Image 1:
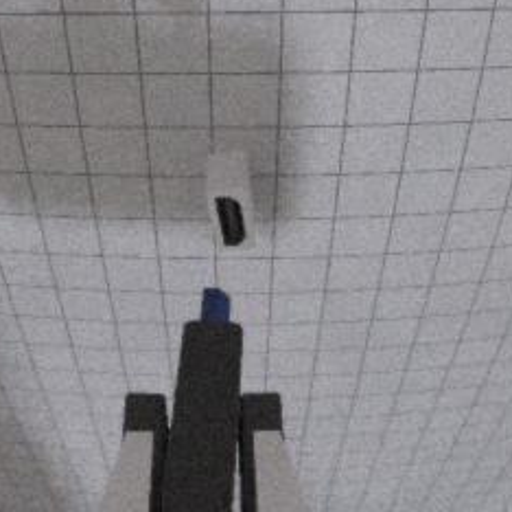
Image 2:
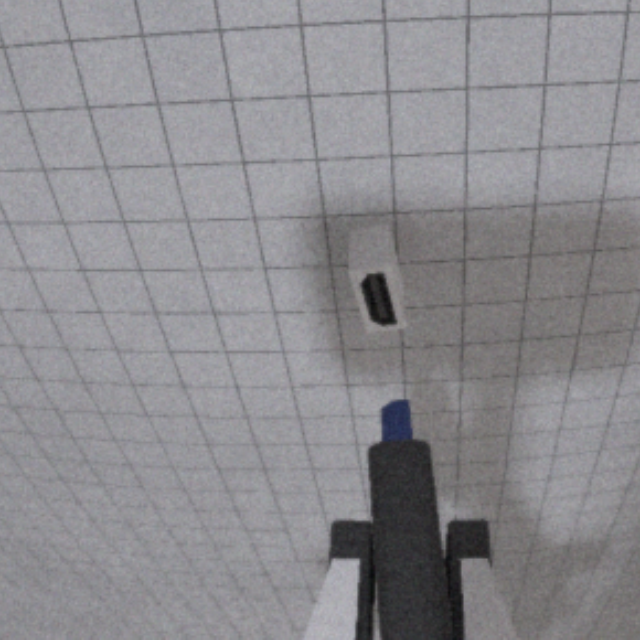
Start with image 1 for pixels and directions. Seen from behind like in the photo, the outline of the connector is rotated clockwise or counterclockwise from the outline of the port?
clockwise

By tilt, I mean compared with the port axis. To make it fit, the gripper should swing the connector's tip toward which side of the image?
Left

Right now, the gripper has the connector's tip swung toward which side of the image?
Right

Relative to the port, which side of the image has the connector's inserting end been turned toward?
Right

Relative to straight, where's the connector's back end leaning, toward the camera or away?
It's leaning toward the camera.

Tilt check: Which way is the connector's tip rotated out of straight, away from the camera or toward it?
The tip is rotated 2° away from the camera.

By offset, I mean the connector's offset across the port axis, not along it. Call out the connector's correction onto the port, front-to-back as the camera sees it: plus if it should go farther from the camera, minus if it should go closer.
+3.1 mm

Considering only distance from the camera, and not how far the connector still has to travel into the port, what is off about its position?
It is too close to the camera

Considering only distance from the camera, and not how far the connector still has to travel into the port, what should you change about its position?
Move it farther from the camera

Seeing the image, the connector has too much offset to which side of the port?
The left
